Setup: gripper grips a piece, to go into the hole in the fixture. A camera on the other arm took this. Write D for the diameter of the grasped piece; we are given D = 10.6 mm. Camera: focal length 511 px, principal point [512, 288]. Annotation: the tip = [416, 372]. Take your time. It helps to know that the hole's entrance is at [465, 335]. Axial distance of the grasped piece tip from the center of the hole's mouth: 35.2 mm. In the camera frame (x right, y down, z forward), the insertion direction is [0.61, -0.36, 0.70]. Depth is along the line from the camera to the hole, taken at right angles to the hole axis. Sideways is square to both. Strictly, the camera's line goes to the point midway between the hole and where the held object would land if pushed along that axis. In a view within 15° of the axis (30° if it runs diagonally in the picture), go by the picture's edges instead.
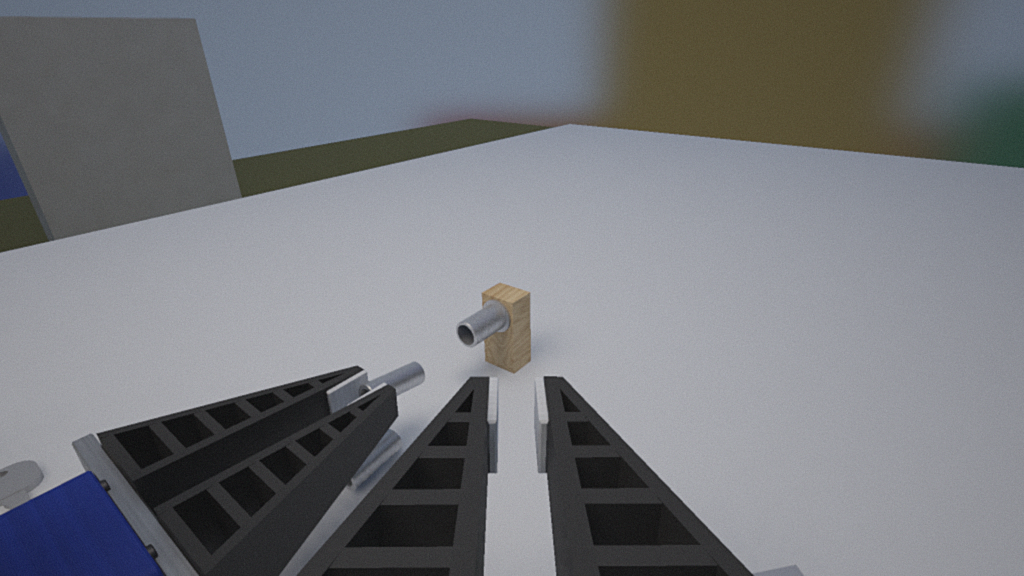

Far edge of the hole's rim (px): [459, 338]
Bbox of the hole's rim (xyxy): [457, 324, 474, 345]
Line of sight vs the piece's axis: 52°
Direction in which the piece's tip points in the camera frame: [0.59, -0.22, 0.78]
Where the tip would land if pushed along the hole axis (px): [470, 338]
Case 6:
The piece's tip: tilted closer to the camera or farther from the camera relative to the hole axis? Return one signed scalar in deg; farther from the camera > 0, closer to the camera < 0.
7
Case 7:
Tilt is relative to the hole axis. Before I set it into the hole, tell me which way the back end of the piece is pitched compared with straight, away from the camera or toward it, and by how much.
Toward the camera by 7°
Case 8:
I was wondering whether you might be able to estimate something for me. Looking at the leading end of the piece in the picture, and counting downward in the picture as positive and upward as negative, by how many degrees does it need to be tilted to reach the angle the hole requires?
-6°
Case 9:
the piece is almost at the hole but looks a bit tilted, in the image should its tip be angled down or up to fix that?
its tip should be angled up.
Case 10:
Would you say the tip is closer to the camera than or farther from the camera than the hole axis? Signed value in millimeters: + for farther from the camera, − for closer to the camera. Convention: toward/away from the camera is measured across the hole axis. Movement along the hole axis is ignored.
-1.3
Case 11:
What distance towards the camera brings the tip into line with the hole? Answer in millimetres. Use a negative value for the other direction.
-1.3
